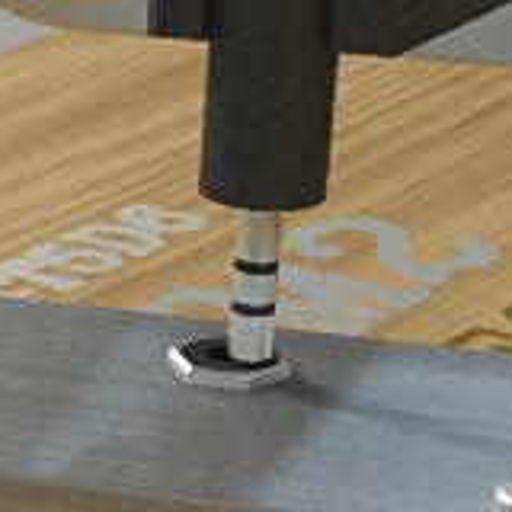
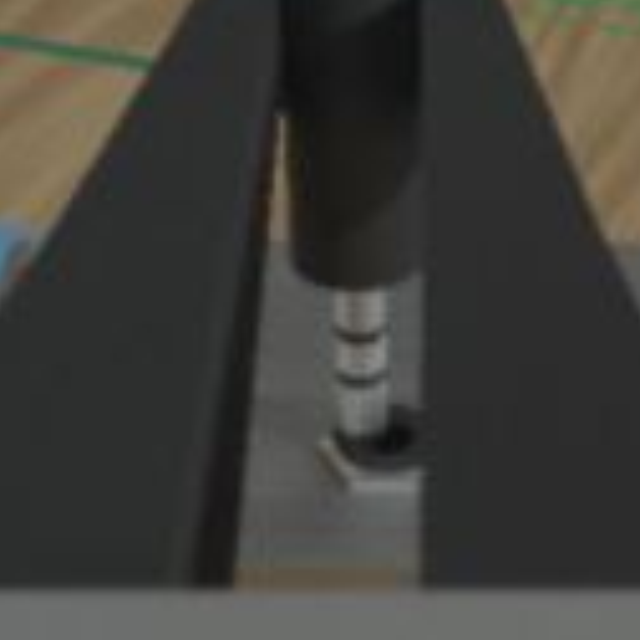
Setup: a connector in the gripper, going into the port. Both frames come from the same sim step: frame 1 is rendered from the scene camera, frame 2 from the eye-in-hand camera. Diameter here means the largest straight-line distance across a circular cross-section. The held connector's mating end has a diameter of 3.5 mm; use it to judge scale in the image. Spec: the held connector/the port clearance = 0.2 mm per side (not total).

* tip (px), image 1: (249, 359)
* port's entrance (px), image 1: (229, 354)
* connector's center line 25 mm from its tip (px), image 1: (273, 56)
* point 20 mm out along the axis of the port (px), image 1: (244, 114)
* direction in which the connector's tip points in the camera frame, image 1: [-0.02, 0.91, 0.40]
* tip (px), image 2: (363, 426)
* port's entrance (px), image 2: (387, 437)
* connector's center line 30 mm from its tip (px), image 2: (352, 46)
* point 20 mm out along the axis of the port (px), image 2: (384, 185)
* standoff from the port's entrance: 0.2 mm
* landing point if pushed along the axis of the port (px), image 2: (363, 429)
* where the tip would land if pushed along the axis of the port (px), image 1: (248, 361)
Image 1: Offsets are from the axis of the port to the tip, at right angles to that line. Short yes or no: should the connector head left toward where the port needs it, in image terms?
Yes
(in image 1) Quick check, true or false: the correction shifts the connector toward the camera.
False
